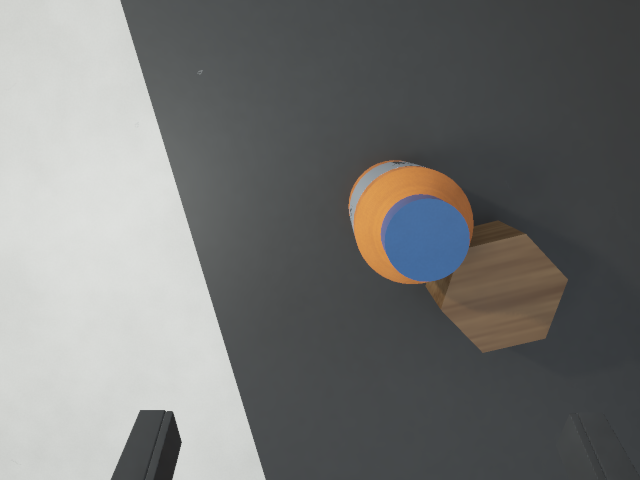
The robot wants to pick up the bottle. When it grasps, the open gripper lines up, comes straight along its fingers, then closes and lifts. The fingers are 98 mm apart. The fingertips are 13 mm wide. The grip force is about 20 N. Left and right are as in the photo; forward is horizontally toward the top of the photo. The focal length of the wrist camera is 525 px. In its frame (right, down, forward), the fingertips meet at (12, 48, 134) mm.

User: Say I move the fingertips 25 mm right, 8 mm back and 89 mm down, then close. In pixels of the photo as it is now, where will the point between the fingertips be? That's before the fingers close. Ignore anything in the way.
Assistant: (412, 331)

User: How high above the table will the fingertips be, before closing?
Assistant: 51 mm

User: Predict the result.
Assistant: The fingers miss it, and close on air.

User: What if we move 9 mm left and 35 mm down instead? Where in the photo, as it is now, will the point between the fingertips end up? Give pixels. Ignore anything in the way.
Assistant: (333, 368)

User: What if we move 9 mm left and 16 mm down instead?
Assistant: (331, 396)

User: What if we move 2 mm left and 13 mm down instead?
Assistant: (357, 402)

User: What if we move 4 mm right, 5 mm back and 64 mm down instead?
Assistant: (365, 347)

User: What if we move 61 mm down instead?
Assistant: (356, 338)

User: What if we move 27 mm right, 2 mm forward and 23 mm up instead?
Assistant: (504, 477)
